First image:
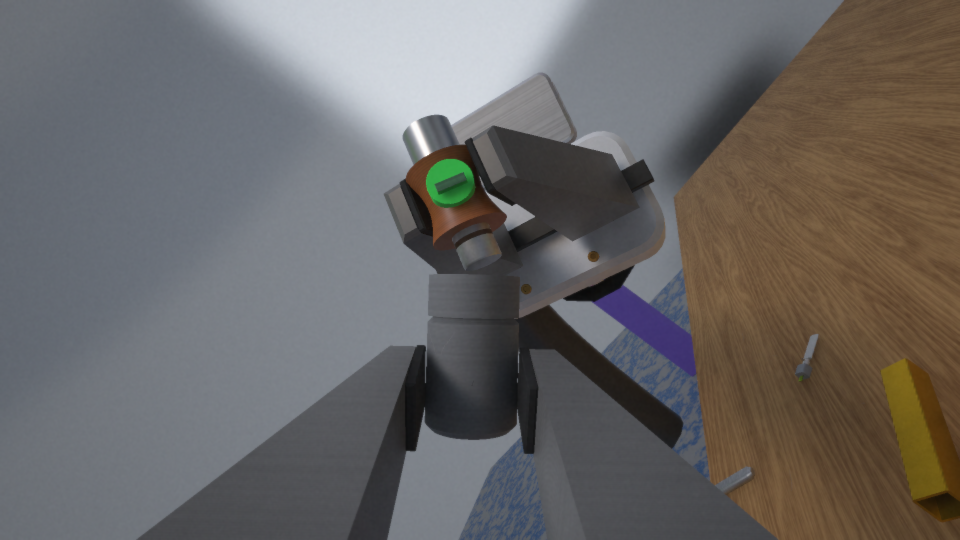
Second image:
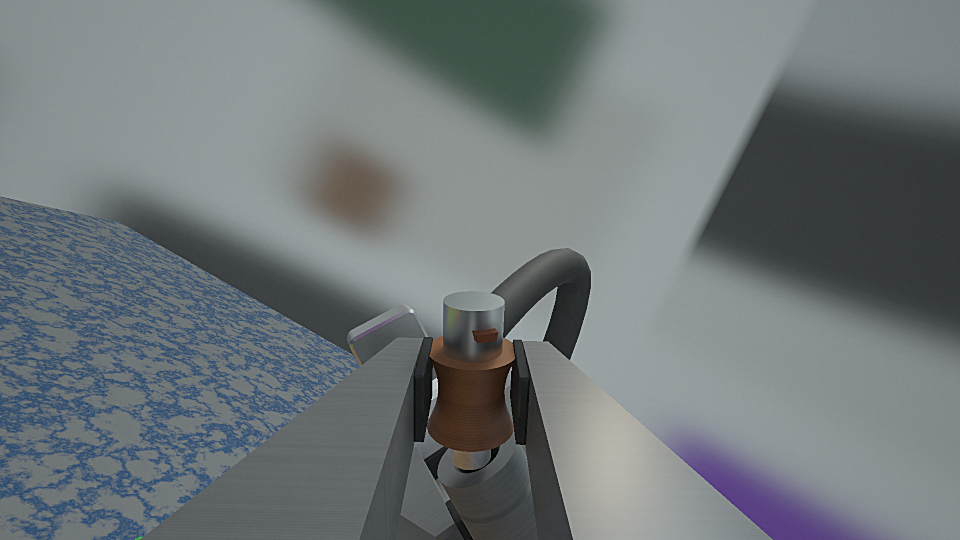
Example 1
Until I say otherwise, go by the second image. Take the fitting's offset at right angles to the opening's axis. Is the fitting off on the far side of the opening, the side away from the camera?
No

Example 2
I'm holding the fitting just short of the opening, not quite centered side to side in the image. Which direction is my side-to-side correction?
Rightward.

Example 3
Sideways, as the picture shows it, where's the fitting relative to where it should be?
Too far left

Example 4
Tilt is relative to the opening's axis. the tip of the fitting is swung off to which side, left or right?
left

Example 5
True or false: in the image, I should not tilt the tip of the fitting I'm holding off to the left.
True

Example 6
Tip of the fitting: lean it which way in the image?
Right
